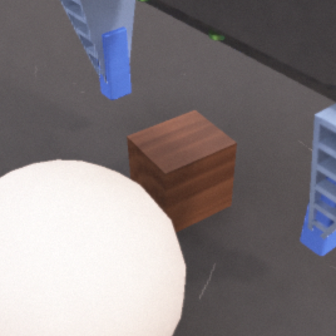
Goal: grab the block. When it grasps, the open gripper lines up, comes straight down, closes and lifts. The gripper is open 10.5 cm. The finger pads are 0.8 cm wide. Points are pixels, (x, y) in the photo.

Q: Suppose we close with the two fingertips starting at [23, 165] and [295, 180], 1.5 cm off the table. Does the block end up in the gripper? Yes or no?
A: Yes
